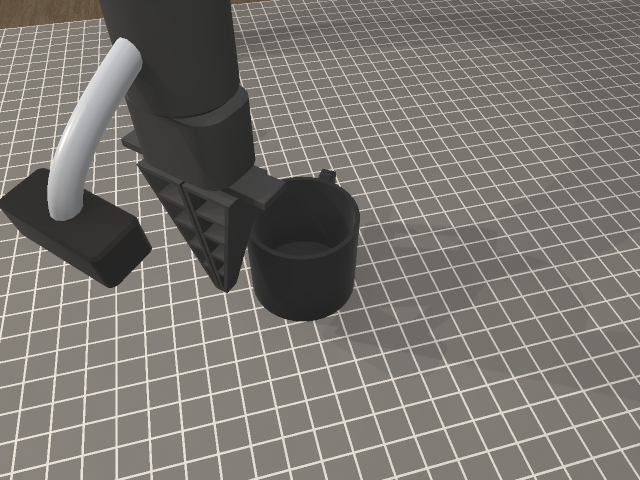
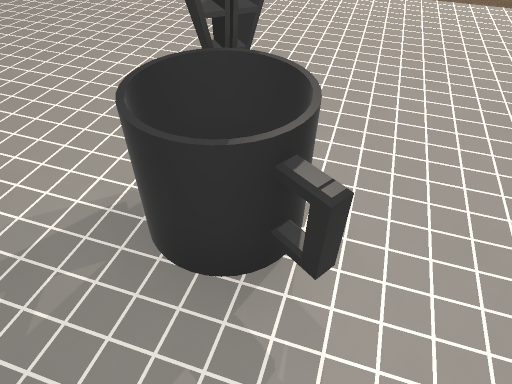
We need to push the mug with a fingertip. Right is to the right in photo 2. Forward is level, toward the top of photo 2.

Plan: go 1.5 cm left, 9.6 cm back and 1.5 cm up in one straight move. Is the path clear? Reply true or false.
false
